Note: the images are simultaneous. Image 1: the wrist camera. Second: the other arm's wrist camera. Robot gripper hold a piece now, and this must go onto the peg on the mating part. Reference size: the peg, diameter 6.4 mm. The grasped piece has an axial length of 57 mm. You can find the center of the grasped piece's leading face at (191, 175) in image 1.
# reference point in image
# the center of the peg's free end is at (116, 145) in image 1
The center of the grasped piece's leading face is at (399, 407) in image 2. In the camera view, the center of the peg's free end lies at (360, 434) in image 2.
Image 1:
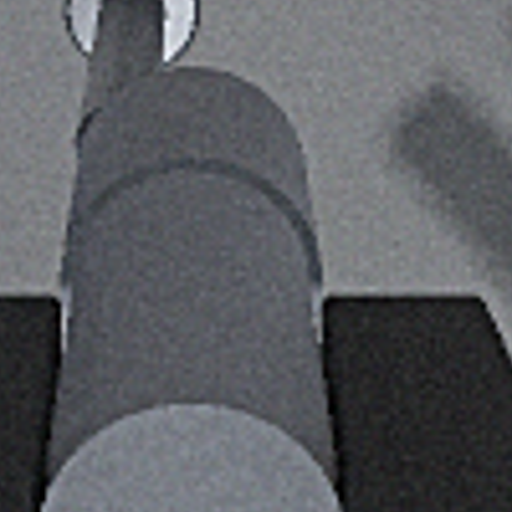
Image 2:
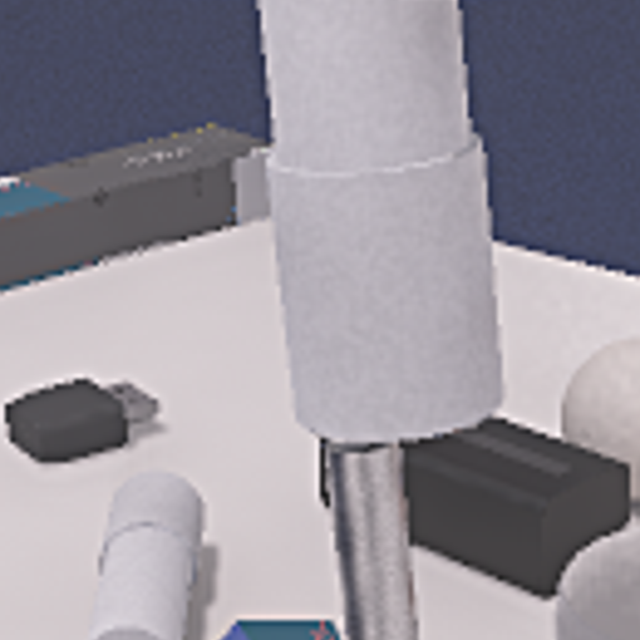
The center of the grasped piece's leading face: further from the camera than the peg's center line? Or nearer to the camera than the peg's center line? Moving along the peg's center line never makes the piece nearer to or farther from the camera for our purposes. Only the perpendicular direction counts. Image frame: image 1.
Further
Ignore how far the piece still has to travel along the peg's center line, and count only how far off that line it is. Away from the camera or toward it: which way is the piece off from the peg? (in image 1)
away
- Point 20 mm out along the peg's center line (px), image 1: (105, 236)
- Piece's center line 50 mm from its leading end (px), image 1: (191, 482)
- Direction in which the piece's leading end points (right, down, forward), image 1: [0.00, -0.19, 0.98]
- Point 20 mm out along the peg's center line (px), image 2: (335, 205)
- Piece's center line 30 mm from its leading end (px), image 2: (363, 47)
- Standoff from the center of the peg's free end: 3.6 mm
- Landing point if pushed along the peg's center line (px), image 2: (404, 449)
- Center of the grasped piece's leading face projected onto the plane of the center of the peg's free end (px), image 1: (191, 160)
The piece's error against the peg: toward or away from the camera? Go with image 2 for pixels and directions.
Toward
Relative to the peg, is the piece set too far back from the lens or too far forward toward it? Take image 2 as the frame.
Too far forward toward the lens, 4.8 mm.
